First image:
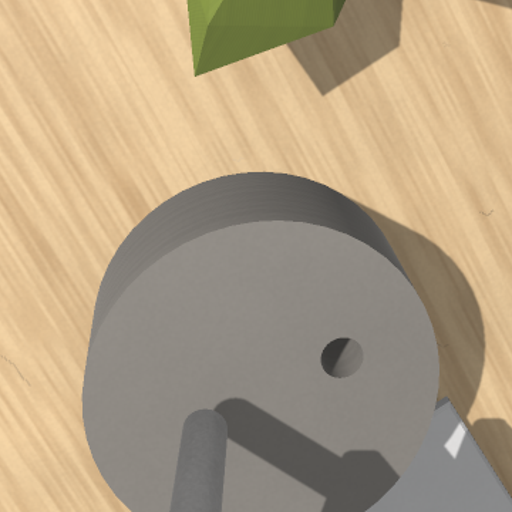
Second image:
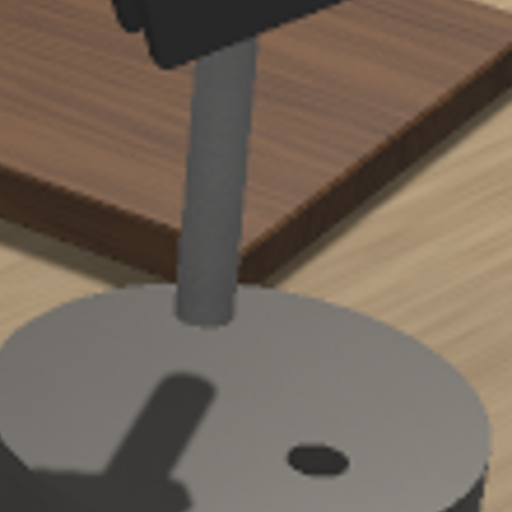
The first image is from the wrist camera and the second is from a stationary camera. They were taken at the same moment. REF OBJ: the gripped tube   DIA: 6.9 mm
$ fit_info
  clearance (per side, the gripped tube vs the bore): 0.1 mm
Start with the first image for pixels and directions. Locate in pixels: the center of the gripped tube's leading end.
(205,430)

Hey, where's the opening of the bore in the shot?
(342,357)

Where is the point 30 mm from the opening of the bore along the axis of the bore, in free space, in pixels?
(390,499)

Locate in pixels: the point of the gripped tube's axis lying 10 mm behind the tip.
(199,478)

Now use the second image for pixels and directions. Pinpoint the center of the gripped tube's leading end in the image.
(204,315)

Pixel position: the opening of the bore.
(317,460)

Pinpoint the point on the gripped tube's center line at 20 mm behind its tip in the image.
(217,153)

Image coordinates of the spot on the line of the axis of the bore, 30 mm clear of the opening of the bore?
(351,227)

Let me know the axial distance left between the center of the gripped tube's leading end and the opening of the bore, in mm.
6.6

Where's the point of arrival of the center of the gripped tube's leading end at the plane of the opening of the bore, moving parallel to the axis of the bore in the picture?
(197,364)

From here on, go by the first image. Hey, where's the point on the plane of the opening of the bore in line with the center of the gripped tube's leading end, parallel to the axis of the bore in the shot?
(203,401)

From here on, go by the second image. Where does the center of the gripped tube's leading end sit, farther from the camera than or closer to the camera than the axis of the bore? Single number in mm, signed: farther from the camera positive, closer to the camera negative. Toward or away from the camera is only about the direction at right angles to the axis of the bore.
17.8

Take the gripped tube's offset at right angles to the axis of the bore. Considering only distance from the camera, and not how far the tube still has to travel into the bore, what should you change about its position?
Move it closer to the camera

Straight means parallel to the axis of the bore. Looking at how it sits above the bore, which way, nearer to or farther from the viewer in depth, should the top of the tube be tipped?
Toward the viewer

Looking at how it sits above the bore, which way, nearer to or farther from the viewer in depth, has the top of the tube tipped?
Away from the viewer

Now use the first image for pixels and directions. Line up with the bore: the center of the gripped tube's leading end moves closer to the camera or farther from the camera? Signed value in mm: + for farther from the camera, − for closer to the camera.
-1.5

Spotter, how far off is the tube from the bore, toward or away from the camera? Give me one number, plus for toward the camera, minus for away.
-1.5 mm
